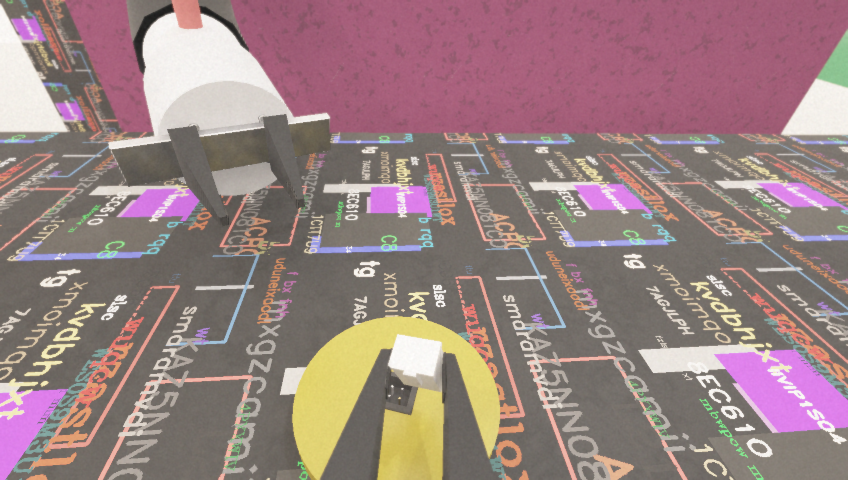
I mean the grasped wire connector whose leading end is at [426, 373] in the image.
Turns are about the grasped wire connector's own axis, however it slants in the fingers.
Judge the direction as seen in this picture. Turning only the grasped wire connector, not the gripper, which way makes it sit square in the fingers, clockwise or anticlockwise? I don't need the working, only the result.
Anticlockwise
